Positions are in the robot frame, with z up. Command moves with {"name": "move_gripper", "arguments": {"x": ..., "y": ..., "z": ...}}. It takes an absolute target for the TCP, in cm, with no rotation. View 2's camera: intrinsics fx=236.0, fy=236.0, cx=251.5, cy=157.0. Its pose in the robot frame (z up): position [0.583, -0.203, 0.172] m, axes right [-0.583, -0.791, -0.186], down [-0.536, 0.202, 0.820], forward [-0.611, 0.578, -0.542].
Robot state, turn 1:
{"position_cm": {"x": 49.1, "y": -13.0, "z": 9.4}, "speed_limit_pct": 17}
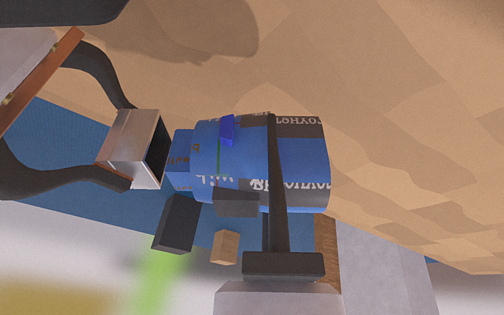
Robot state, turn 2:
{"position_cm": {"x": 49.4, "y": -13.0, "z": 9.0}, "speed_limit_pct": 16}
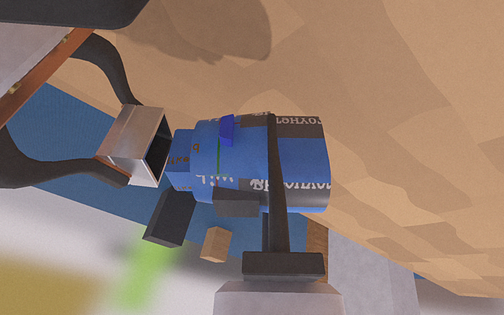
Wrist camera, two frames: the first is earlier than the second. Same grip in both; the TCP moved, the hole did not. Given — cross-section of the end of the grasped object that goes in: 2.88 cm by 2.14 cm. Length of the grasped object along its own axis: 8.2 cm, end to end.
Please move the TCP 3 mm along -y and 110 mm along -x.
{"name": "move_gripper", "arguments": {"x": 38.4, "y": -13.3, "z": 9.0}}
